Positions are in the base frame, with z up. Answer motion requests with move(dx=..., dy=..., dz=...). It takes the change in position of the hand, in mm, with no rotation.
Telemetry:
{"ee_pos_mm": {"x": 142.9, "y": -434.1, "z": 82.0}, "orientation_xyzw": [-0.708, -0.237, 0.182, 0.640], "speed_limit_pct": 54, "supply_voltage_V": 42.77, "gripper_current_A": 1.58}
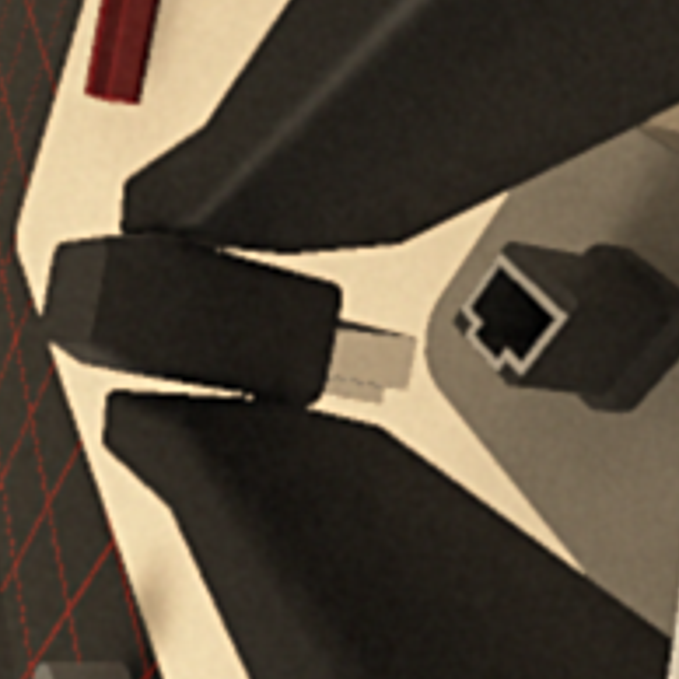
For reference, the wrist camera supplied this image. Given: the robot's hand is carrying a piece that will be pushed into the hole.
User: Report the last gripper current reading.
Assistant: 1.58 A
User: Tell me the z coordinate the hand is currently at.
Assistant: 82.0 mm
